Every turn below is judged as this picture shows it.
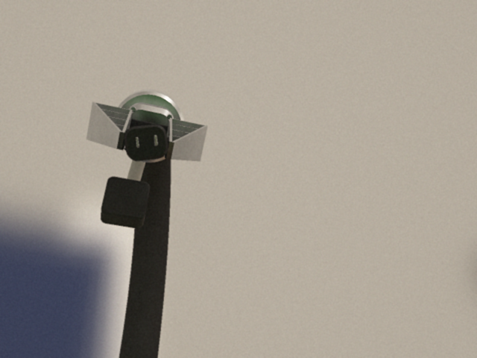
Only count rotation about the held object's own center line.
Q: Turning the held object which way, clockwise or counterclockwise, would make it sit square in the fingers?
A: Clockwise
